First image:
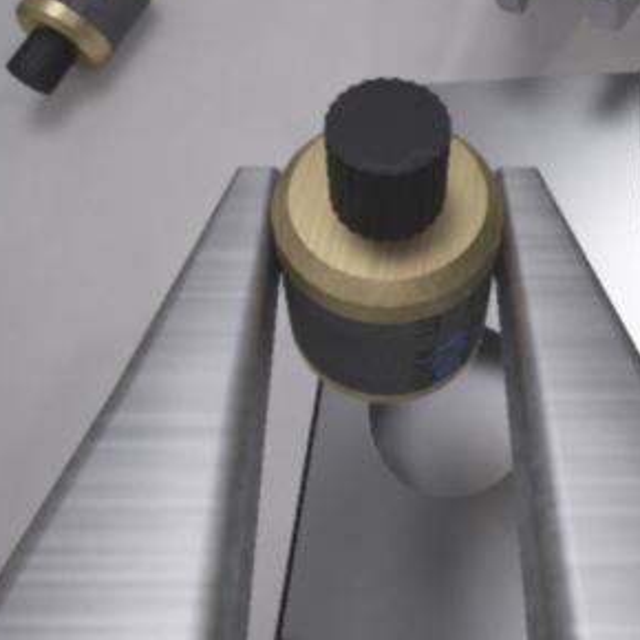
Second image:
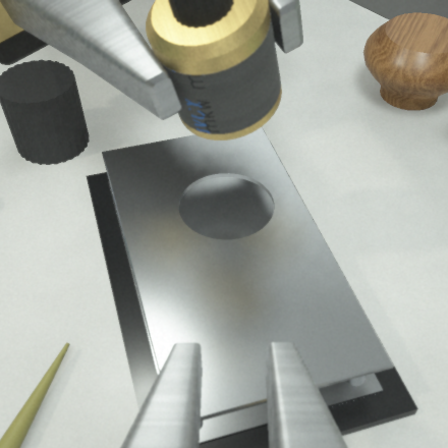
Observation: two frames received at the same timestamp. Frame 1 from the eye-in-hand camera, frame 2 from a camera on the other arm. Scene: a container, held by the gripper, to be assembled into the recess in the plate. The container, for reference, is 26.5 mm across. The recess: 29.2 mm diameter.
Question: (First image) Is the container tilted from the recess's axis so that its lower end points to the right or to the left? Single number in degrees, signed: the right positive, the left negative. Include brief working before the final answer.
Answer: Lower end at [387, 315]
30 mm back along its center line: [387, 184]
If it were straight, that would be at [312, 217]
The difference has a component of 71.3 px to the right
At about 8.68 px/mm, that's 71.3 / 8.68 = 8.2 mm
Its top leans asin(8.2 / 30) = 16° that way, so its lower end points to the left
Answer: -16
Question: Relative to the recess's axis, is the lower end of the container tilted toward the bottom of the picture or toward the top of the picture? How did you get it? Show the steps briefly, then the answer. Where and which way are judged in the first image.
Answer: Lower end at [387, 315]
30 mm back along its center line: [387, 184]
If it were straight, that would be at [312, 217]
The difference has a component of 28.9 px toward the top of the picture
At about 7.98 px/mm, that's 28.9 / 7.98 = 3.6 mm
Its top leans asin(3.6 / 30) = 7° that way, so its lower end points toward the bottom of the picture
Answer: Down
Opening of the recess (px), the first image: [449, 403]
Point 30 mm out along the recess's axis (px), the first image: [402, 343]
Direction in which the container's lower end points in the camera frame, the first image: [0.00, 0.66, 0.75]
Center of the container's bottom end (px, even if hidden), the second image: [230, 103]
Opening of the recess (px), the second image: [226, 204]
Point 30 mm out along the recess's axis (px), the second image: [225, 119]
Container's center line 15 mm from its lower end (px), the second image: [217, 56]
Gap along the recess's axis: 35.7 mm
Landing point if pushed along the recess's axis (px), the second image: [230, 208]
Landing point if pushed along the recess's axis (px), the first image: [446, 391]
